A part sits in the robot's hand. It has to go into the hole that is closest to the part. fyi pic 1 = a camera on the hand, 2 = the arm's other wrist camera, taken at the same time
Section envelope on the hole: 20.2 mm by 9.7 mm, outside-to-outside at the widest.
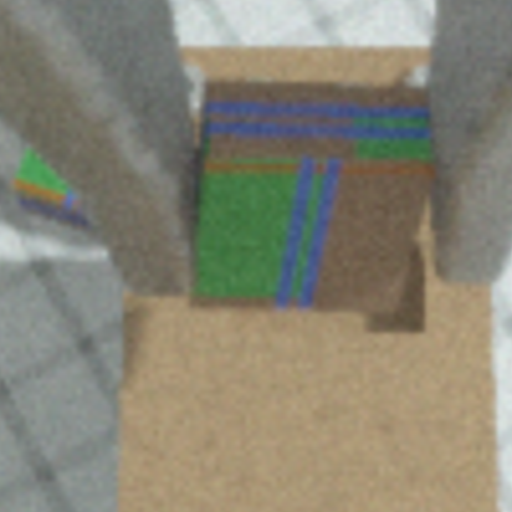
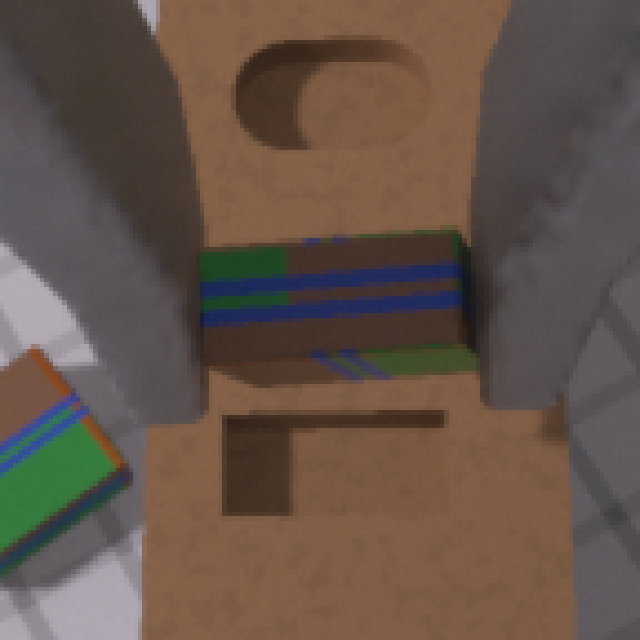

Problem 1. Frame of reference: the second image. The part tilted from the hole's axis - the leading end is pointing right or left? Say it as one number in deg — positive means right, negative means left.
+7

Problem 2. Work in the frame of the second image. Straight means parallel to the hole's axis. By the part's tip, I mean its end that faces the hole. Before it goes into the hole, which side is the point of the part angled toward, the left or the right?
It's angled toward the right.

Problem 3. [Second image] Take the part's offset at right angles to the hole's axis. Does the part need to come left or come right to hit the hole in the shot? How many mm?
Left, 4.4 mm

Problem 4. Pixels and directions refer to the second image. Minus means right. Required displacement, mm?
4.4 mm

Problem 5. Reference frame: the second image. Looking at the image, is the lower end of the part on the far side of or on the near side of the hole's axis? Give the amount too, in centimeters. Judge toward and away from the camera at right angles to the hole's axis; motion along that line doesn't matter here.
far side, 0.49 cm

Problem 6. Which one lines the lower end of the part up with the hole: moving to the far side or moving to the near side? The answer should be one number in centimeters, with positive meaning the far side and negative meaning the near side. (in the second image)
-0.49

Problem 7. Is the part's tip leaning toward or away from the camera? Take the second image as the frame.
It's leaning away from the camera.
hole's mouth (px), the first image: [327, 288]
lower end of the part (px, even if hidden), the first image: [290, 273]
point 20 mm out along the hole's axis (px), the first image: [330, 222]
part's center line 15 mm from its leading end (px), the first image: [308, 179]
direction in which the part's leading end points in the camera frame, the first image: [-0.11, 0.57, 0.82]
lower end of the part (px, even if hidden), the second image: [369, 328]
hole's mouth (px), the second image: [334, 463]
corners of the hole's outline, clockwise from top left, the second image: [223, 414], [445, 410], [448, 513], [221, 517]
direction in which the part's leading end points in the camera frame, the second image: [0.14, 0.10, 0.98]
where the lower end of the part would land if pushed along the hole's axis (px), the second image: [376, 407]
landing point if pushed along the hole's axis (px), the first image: [290, 337]

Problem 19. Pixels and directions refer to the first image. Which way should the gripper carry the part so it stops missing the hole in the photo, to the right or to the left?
It should carry it to the right.
